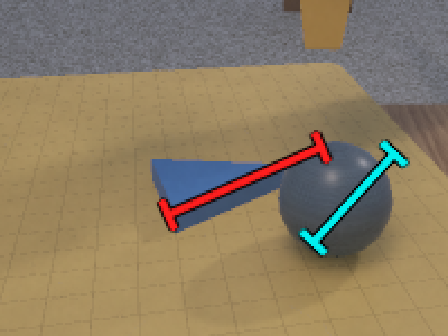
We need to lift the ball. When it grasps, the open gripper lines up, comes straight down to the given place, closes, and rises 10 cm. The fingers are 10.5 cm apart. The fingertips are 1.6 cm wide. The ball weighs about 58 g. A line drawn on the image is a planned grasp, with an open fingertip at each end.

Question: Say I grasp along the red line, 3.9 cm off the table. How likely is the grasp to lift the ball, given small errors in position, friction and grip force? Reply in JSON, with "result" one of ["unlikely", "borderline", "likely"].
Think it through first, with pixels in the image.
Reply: Open fingertips: (168, 214) and (321, 147)
Way in: clear.
The fingers overlap it by 0.6 cm from their tips.
They only catch its edge, so the first finger pushes it aside.
Answer: {"result": "unlikely"}
